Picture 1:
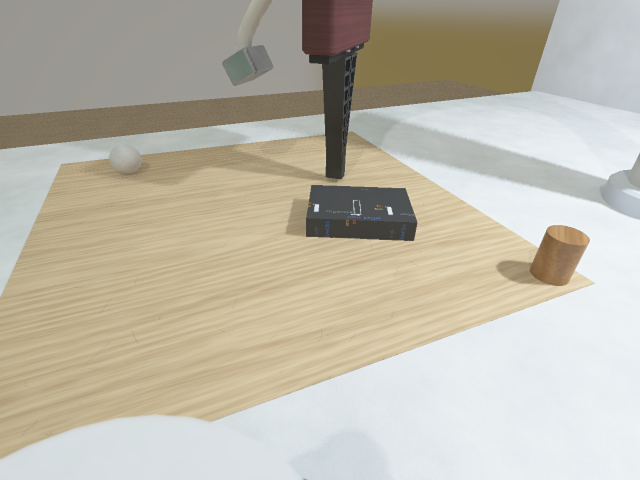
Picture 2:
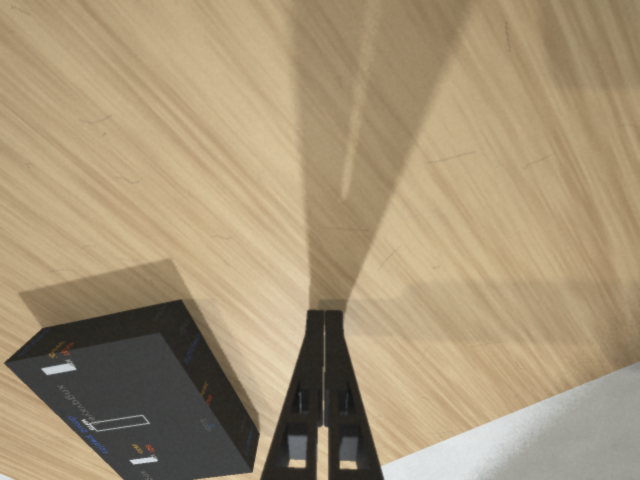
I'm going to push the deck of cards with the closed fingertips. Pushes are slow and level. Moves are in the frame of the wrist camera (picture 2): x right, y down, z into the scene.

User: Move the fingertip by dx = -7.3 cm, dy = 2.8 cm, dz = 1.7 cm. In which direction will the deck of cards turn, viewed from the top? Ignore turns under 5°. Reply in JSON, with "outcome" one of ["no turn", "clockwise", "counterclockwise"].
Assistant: {"outcome": "counterclockwise"}

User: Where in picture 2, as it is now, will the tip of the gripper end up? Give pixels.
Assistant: (152, 383)

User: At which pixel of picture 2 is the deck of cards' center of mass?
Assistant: (153, 404)

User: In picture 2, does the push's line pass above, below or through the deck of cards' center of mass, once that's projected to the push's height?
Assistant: Above it

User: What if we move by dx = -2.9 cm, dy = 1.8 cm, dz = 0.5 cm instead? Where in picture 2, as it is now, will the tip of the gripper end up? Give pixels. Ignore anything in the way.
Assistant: (248, 369)

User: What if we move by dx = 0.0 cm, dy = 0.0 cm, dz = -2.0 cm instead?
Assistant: (325, 346)
